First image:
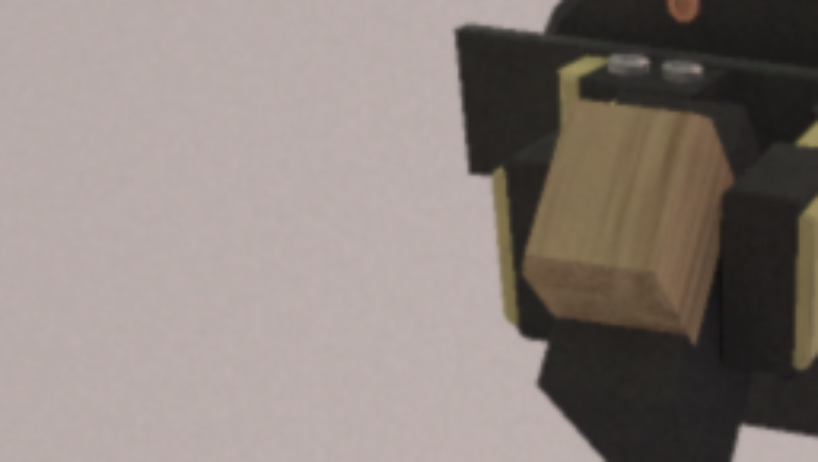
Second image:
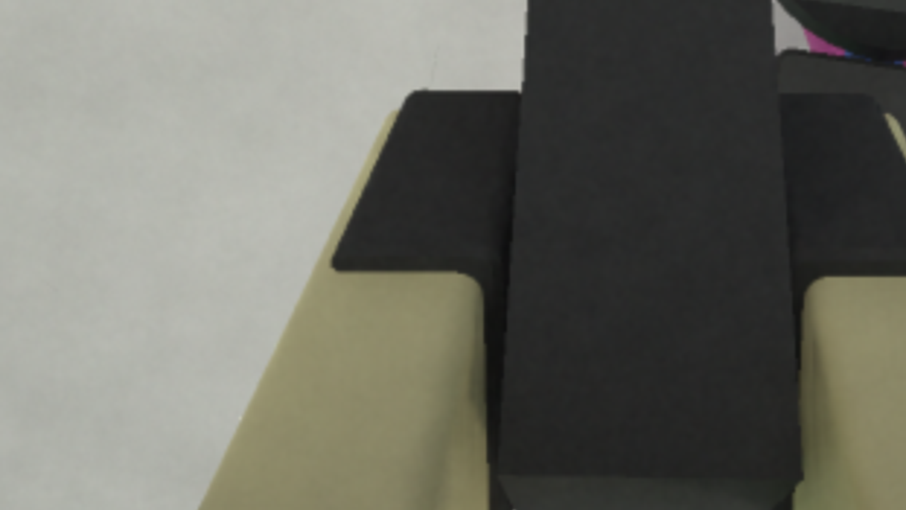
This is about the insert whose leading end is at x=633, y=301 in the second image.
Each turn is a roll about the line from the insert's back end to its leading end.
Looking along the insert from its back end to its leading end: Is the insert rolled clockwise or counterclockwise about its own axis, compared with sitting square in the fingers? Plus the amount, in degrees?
0°
